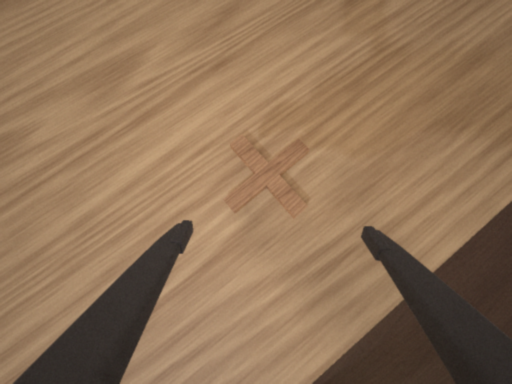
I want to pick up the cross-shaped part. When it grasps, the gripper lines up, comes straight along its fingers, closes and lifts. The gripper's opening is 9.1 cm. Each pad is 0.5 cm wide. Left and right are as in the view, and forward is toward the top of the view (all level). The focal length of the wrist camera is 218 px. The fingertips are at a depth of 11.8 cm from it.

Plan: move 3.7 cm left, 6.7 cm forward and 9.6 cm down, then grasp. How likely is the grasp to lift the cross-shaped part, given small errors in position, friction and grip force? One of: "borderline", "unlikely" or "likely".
unlikely
